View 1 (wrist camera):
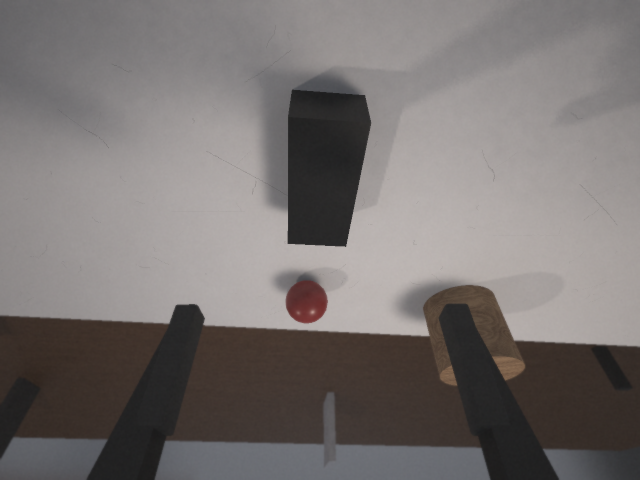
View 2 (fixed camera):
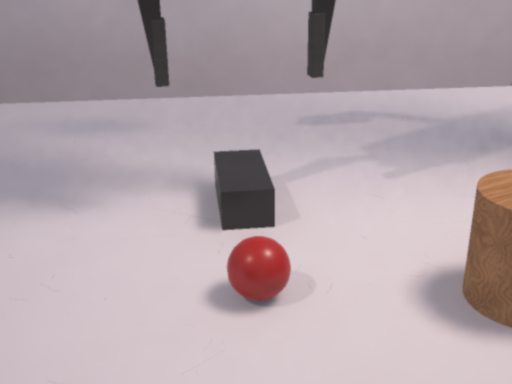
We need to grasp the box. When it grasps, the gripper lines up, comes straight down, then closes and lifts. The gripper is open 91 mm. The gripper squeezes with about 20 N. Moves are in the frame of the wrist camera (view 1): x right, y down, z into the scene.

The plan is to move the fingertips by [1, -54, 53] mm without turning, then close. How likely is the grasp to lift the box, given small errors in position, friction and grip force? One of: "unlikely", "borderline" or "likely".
likely

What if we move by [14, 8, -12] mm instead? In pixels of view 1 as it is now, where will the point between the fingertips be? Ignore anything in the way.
[362, 342]

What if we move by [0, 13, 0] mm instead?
[321, 344]

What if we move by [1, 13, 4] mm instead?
[325, 342]

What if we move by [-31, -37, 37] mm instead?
[259, 219]
